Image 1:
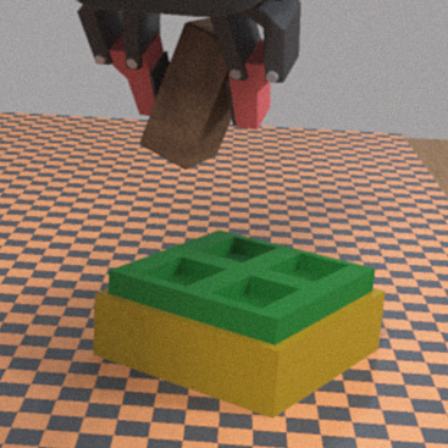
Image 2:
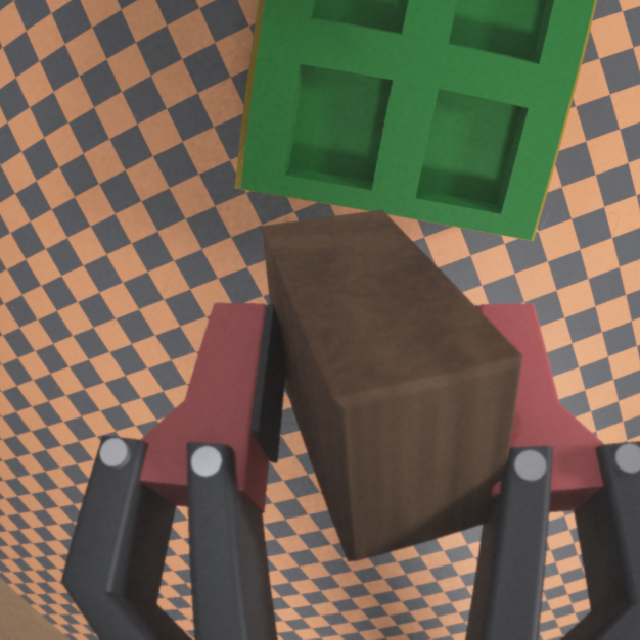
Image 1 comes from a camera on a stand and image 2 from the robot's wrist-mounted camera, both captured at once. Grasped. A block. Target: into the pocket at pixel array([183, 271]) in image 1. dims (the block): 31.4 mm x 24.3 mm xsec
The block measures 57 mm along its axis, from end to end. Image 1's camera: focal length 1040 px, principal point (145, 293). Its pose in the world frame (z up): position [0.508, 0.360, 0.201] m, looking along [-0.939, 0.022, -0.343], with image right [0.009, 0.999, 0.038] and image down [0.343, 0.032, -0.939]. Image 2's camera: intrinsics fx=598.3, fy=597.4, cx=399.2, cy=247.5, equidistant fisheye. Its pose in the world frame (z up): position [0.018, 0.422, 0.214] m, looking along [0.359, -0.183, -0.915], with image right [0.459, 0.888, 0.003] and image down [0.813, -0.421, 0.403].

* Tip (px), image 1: (178, 151)
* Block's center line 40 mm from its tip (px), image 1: (211, 67)
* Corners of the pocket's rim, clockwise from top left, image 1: (139, 273), (181, 256), (227, 269), (186, 286)
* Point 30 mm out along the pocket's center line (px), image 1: (187, 209)
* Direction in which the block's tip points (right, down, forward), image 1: [-0.34, 0.82, 0.47]
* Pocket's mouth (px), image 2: (336, 128)
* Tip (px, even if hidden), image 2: (326, 286)
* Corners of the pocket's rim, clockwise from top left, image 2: (300, 64), (392, 80), (371, 190), (284, 175)
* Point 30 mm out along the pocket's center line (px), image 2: (324, 154)
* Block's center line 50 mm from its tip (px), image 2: (414, 443)
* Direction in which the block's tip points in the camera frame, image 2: [-0.34, -0.39, 0.86]
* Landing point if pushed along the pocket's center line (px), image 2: (348, 192)
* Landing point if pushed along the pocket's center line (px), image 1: (171, 284)
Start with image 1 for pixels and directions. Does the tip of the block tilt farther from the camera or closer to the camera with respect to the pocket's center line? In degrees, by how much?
Farther, 9°
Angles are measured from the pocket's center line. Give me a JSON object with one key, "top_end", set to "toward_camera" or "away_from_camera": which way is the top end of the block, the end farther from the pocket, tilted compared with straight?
{"top_end": "toward_camera"}
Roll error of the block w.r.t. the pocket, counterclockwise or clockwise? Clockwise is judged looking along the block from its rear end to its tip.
Counterclockwise
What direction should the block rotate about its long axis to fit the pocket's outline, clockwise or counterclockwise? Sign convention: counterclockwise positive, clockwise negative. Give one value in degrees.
-11
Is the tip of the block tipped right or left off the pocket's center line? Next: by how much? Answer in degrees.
Left, 18°
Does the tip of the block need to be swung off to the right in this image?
Yes.
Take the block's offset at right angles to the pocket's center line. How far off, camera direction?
19.3 mm too close to the camera.
